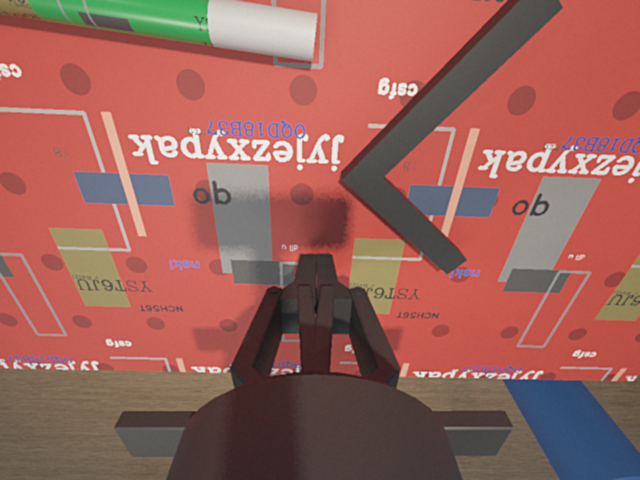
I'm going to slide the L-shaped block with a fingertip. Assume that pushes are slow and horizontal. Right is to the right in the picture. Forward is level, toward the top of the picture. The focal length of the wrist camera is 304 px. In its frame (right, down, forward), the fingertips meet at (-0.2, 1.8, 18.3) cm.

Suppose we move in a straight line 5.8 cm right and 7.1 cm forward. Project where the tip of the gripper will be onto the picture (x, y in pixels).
(436, 152)

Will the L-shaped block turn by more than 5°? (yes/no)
no

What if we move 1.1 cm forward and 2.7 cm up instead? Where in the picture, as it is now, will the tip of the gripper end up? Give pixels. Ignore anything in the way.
(315, 286)
